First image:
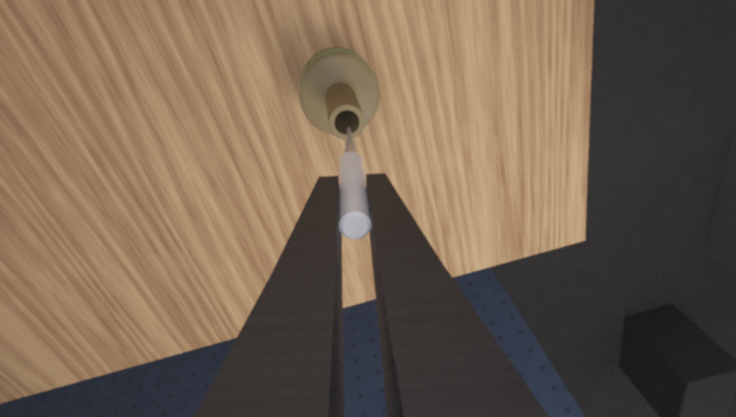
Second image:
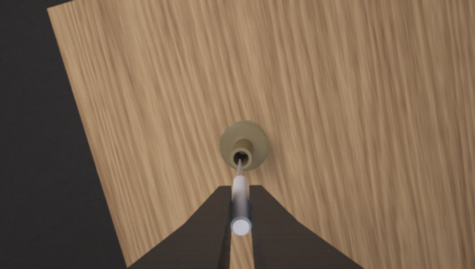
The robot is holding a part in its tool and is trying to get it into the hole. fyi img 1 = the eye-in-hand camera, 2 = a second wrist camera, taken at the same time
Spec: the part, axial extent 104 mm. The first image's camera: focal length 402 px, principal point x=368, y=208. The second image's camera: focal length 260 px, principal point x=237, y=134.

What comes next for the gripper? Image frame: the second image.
Tilt the part's back end 4 degrees left and 3 degrees up in the image, pivoting on its leading end. Then push it straight in.
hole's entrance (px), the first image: x=346, y=122
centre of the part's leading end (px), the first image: x=348, y=127
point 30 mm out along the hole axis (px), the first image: x=352, y=142
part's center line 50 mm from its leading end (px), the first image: x=351, y=161
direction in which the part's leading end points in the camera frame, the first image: [-0.06, -0.45, 0.89]
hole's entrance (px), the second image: x=241, y=158
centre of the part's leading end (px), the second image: x=240, y=159
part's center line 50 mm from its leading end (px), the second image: x=240, y=181
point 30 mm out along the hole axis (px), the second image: x=238, y=167
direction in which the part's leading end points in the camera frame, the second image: [0.01, -0.18, 0.98]
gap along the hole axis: 6.9 mm
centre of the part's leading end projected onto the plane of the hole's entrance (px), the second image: x=240, y=158
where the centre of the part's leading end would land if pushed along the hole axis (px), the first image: x=347, y=123
